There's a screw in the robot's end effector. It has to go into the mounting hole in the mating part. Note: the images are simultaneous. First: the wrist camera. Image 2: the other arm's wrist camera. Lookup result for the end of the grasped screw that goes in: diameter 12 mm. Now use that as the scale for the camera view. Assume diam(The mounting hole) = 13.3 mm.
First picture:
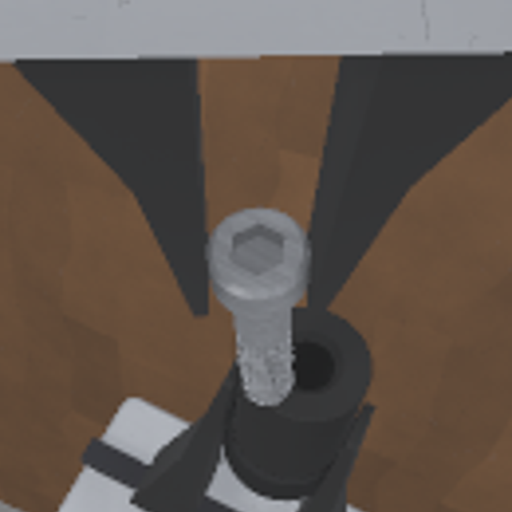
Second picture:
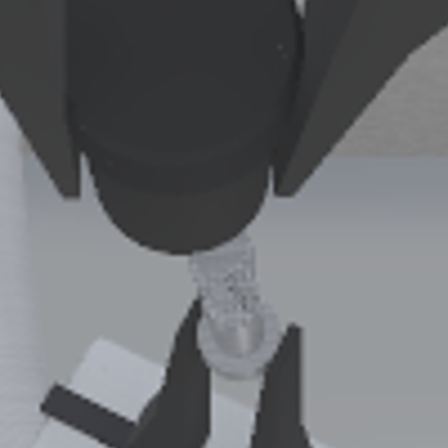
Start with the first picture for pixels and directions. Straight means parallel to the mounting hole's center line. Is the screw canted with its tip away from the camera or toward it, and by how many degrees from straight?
Tip away from the camera, 5°
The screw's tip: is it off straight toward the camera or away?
Away, by 5°.
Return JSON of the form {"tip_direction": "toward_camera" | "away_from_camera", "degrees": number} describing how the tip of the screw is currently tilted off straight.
{"tip_direction": "away_from_camera", "degrees": 5}
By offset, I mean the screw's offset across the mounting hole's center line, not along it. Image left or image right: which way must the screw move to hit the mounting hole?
Image right
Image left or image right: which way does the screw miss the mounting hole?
Image left
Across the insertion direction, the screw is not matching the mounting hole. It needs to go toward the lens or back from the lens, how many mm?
Back from the lens, 11.1 mm.
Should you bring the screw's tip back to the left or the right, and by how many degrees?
The left, 6°
